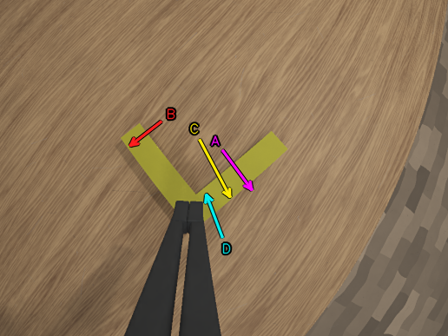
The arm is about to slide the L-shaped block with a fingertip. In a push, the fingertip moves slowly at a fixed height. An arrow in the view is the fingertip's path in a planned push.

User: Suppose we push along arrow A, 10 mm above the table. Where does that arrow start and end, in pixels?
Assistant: From (222, 150) to (251, 189)

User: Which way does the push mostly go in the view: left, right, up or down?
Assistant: down

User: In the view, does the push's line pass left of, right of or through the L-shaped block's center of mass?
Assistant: Right of it

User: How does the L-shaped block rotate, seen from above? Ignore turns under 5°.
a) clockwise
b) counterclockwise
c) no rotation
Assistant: a
